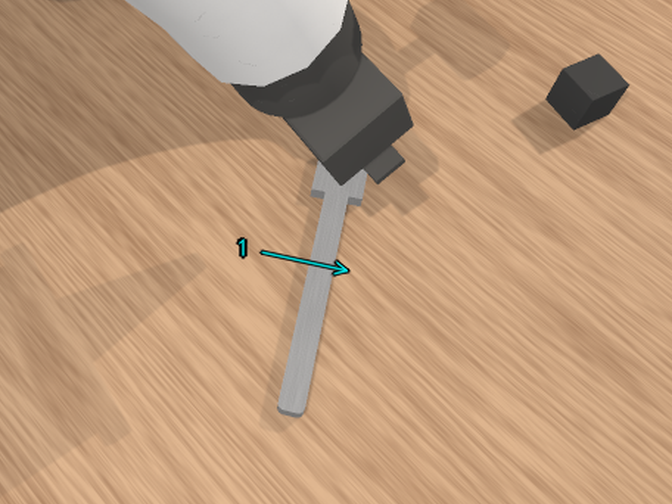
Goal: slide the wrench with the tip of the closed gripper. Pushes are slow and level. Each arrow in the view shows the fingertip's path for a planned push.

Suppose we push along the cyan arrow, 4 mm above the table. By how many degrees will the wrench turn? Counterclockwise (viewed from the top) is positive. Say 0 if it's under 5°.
19
